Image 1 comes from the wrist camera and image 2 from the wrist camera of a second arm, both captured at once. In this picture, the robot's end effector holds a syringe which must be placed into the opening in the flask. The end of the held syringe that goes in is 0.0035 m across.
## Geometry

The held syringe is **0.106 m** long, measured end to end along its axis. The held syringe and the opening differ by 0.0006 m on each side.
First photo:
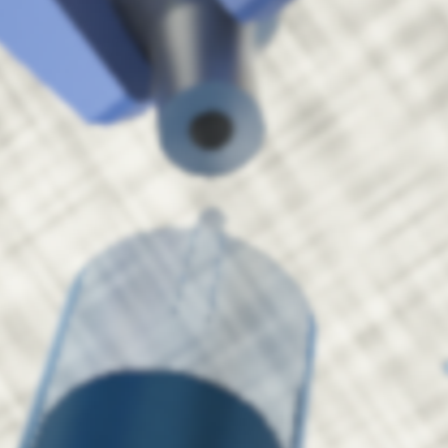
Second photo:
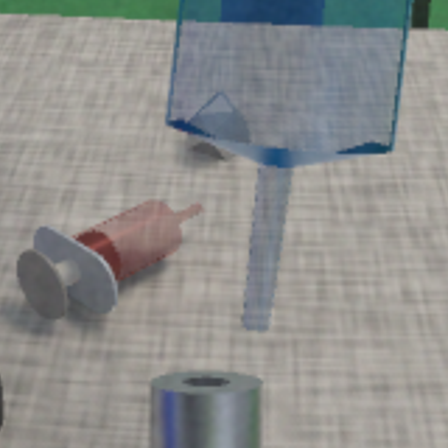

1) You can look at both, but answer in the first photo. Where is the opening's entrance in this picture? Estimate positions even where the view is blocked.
(211, 130)
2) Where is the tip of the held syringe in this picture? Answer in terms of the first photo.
(211, 218)
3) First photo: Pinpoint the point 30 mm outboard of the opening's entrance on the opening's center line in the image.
(231, 302)
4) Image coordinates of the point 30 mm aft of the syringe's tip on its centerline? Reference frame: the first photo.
(174, 400)
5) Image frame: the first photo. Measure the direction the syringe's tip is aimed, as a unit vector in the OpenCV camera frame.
[0.20, -0.38, 0.90]
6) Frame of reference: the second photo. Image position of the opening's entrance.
(206, 381)
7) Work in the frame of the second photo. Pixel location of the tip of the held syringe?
(255, 327)
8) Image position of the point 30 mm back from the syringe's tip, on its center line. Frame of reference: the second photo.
(291, 41)
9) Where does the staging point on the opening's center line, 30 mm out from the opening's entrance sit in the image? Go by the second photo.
(206, 81)
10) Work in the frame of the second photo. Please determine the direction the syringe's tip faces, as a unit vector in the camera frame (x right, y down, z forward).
[-0.12, 0.99, -0.07]
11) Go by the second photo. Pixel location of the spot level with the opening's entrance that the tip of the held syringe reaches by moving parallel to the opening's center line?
(255, 371)
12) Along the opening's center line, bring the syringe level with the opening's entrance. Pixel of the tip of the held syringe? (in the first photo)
(209, 194)
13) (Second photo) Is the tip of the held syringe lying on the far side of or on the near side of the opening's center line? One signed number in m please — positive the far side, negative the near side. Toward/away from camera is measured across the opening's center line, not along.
0.0057
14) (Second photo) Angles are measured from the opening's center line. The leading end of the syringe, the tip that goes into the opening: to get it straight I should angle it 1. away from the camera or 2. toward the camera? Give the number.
2
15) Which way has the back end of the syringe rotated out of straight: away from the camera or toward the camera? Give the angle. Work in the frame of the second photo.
Toward the camera, 6°
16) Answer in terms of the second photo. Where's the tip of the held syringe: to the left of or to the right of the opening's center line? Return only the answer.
Right
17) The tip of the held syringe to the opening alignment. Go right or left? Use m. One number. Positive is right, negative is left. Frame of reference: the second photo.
-0.0049
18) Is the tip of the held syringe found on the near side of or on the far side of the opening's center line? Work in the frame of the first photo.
Far side
